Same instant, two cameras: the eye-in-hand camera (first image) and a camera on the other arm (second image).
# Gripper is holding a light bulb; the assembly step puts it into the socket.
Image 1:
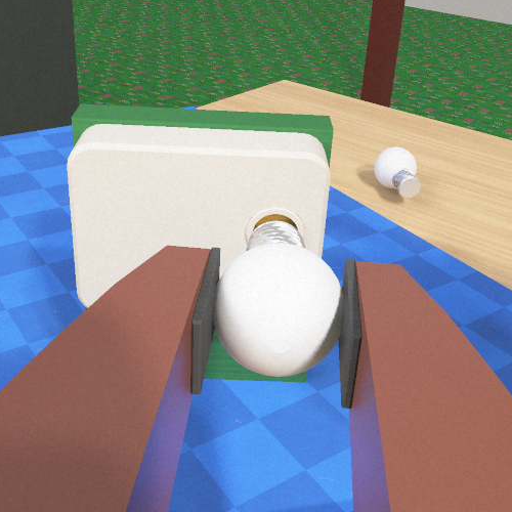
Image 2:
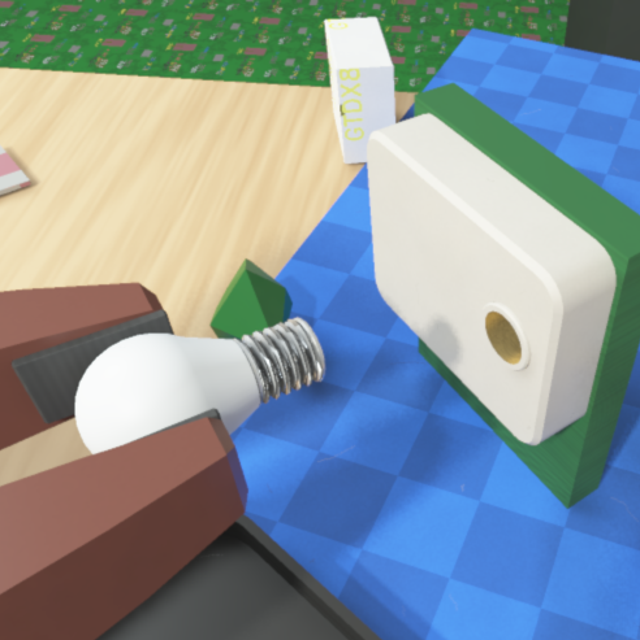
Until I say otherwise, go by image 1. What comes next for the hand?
Swing the light bulb's rear end 5° away from the viewer, pivoting on its leading end. Shift the light bulb 20 mm away from the viewer. Then guide it straight in.
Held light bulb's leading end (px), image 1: (275, 246)
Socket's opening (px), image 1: (275, 234)
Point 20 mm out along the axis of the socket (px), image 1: (278, 273)
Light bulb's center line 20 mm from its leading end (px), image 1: (277, 292)
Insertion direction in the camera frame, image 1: [-0.01, -0.46, 0.89]
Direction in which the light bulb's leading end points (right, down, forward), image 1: [0.01, -0.38, 0.93]
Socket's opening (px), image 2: (503, 338)
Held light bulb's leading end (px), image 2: (310, 348)
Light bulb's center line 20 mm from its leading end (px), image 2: (195, 392)
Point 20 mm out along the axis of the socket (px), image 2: (425, 378)
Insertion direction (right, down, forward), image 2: [0.78, -0.42, 0.46]
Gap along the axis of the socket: 42 mm
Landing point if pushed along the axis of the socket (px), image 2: (501, 258)
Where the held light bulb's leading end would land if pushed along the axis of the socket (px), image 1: (270, 165)
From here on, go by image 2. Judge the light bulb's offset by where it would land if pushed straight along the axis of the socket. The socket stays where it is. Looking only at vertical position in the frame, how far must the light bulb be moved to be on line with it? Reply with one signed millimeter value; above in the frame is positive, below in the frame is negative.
-15 mm
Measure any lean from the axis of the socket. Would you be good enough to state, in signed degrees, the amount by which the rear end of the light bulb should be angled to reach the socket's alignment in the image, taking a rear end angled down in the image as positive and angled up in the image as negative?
+4°
